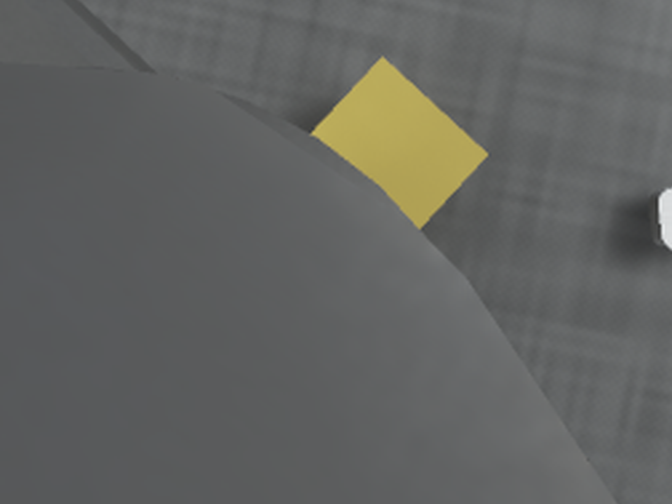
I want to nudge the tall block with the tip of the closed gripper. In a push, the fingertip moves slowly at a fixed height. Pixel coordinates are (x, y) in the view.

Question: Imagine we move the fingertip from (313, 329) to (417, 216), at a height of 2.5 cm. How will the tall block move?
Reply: It slides, and turns counterclockwise by about 25° (seen from above).
